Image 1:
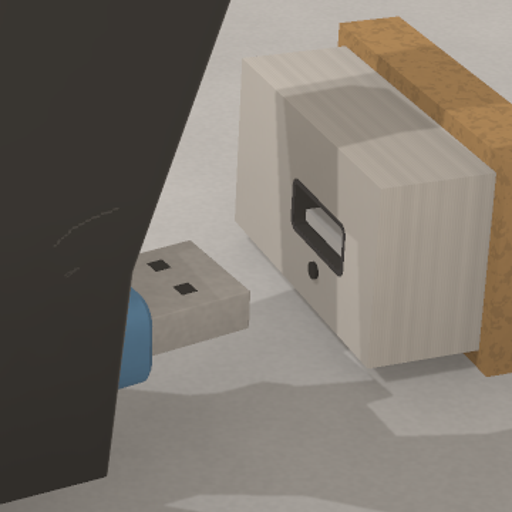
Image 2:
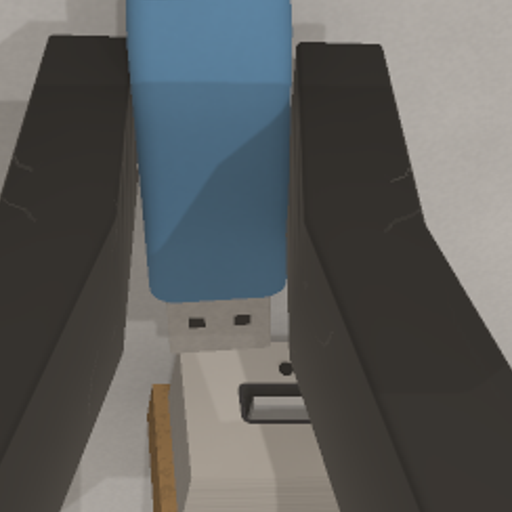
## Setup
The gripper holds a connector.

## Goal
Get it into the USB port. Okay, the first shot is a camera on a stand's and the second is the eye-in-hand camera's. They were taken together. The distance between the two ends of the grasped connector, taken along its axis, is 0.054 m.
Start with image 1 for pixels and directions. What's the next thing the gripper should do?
Tilt the connector's back end 6° toward the top of the picture and 7° further from the camera, pivoting on its tip. Shift the connector 4.4 mm toward the top of the picture and 11.4 mm further from the camera. Then guide it straight in.
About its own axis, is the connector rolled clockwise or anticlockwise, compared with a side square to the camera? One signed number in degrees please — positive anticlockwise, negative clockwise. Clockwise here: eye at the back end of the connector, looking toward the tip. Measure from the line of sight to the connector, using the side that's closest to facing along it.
-34
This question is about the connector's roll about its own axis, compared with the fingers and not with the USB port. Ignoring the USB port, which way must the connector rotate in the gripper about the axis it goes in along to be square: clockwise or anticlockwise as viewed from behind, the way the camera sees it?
clockwise
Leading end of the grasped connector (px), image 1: (220, 283)
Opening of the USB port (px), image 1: (317, 226)
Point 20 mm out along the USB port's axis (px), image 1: (146, 251)
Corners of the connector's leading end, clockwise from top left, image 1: (190, 238), (251, 290), (250, 329), (190, 276)
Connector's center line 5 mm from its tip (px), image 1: (177, 294)
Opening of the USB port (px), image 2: (291, 403)
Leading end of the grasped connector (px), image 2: (219, 337)
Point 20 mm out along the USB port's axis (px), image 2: (320, 308)
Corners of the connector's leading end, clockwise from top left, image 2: (168, 325), (267, 319), (270, 348), (170, 355)
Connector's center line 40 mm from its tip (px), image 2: (210, 82)
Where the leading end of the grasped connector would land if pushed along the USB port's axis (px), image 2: (201, 414)
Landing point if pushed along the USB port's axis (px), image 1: (366, 260)
